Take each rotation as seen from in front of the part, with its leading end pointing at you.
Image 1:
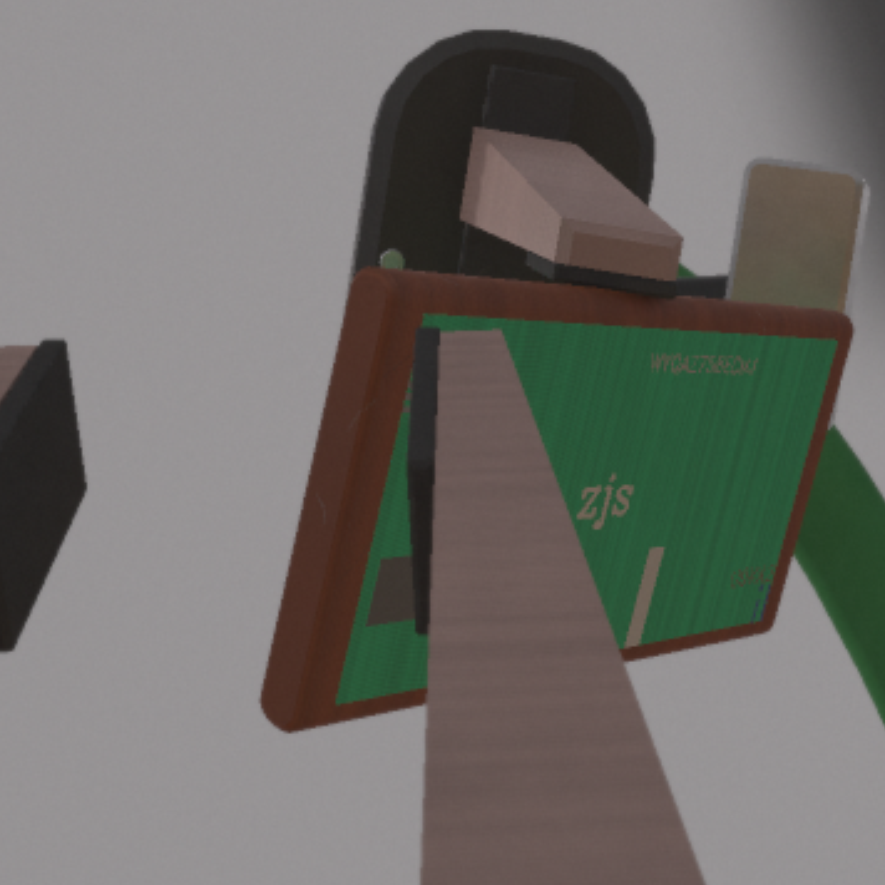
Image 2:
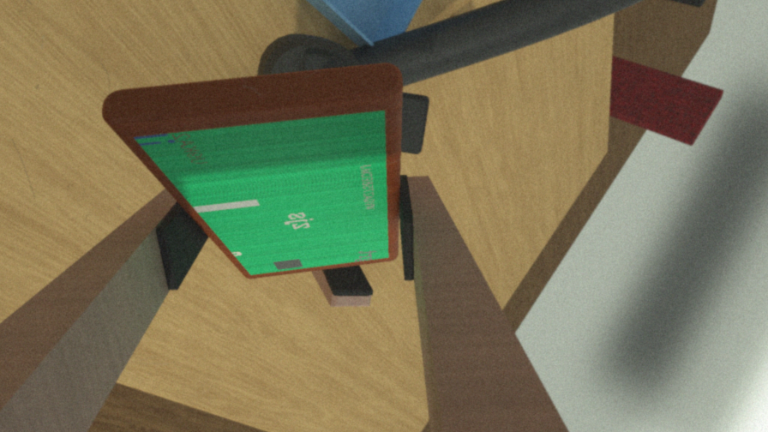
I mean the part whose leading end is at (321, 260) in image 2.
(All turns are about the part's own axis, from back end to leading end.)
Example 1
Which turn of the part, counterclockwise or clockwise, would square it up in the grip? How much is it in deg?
5° counterclockwise

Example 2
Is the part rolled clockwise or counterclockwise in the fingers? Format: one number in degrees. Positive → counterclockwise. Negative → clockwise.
-5
